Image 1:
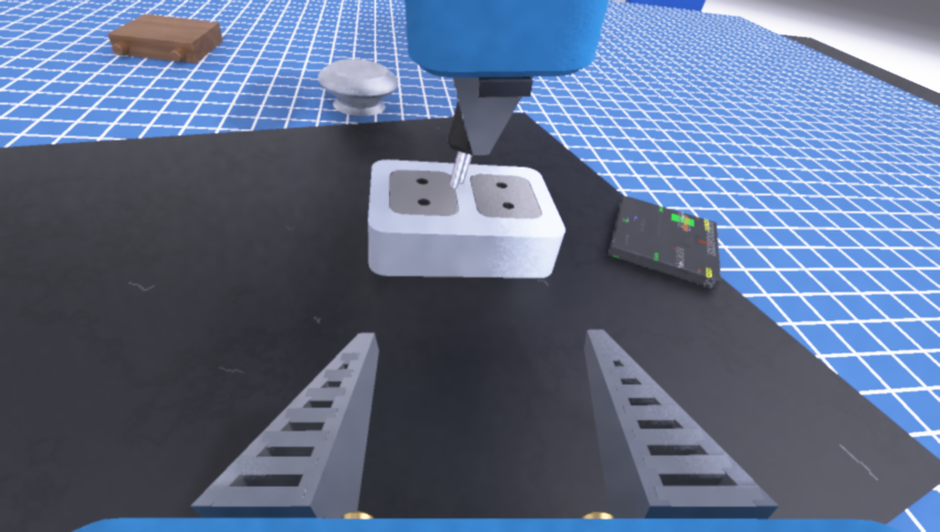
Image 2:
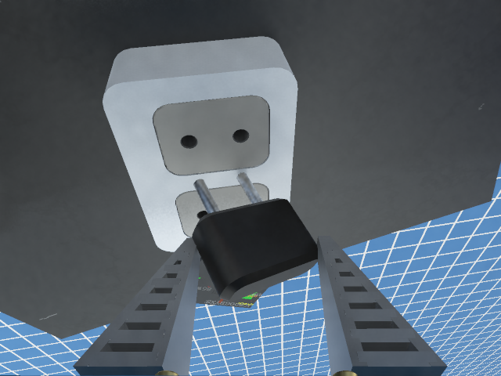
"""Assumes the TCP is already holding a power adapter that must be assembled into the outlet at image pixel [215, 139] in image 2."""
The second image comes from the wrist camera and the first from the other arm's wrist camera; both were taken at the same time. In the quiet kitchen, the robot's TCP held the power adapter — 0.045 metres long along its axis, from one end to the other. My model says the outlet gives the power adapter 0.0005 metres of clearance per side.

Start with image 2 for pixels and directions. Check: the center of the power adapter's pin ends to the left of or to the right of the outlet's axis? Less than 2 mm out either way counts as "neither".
neither
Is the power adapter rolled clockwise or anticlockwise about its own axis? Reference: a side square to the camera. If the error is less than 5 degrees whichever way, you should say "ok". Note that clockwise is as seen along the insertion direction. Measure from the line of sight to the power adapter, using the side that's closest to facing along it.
clockwise
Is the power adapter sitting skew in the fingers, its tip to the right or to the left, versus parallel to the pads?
left
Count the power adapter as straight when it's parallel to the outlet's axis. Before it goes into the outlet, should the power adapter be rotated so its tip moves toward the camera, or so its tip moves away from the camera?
It should be rotated so its tip moves away from the camera.
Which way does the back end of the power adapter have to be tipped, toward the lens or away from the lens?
Toward the lens
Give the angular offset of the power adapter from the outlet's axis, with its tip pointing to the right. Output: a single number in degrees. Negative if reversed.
-19
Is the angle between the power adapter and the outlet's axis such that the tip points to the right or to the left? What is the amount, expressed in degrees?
left, 19 degrees
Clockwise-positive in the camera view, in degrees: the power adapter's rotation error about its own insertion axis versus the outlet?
20°
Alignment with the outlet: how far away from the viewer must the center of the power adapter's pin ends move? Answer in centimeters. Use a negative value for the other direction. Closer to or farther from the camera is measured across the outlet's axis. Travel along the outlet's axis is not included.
-1.59
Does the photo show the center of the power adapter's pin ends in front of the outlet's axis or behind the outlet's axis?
behind
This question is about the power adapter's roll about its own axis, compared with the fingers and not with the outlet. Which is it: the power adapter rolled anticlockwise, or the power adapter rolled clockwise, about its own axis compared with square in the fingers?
clockwise
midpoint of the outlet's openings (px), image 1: (423, 191)
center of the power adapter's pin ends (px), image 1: (456, 185)
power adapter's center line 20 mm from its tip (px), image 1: (467, 145)
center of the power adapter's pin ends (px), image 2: (220, 178)
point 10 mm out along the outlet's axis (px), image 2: (217, 156)
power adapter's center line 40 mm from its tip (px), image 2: (269, 267)
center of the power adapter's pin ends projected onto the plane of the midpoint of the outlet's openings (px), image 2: (219, 170)
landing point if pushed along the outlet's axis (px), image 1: (455, 192)
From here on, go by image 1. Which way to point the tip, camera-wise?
Away from the camera.
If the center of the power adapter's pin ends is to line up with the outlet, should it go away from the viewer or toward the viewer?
toward
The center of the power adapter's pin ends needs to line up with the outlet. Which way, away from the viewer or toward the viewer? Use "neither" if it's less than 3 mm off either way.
neither
